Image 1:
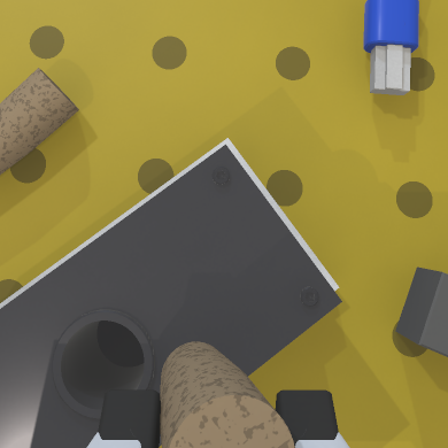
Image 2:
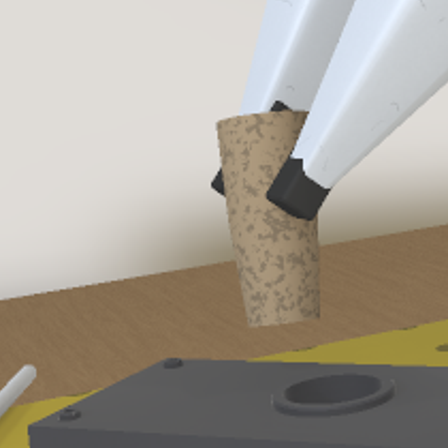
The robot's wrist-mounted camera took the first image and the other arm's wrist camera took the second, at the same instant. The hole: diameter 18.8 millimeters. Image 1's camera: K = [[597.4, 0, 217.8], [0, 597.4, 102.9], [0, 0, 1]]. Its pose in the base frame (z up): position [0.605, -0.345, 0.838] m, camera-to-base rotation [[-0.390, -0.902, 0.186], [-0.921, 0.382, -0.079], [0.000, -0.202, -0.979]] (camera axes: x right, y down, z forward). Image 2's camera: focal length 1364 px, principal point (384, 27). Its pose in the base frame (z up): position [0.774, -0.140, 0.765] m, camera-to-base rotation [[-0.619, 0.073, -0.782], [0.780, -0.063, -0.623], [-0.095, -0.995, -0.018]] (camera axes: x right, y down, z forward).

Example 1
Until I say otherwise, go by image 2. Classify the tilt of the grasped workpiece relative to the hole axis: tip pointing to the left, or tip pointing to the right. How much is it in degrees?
Right, 1 degree
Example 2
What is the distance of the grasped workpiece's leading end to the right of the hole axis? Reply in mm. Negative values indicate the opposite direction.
-8
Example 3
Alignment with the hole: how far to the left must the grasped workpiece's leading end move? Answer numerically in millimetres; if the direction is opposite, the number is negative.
-8
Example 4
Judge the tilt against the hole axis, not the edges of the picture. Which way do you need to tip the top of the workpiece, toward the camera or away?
toward
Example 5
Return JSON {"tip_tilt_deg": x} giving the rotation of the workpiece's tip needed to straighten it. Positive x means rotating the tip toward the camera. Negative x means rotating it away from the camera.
{"tip_tilt_deg": -10}
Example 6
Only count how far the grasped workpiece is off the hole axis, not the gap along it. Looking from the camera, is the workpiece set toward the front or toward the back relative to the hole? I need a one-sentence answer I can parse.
It is set toward the back.
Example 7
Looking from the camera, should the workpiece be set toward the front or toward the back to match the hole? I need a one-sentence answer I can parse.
It should be set toward the front.
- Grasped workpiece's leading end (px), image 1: (194, 377)
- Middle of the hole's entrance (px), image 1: (102, 364)
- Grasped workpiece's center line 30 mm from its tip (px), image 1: (219, 434)
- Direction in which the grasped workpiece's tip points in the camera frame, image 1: [-0.17, 0.14, 0.98]
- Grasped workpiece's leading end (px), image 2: (284, 322)
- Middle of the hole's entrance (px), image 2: (333, 388)
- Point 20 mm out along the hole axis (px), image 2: (322, 281)
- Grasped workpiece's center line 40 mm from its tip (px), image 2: (263, 121)
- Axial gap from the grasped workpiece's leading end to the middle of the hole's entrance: 9 mm
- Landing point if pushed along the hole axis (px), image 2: (288, 366)
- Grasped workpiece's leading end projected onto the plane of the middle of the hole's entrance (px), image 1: (196, 367)
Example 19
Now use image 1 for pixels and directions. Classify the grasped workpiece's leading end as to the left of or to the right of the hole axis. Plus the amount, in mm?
Right, 21 mm
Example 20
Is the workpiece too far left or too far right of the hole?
right
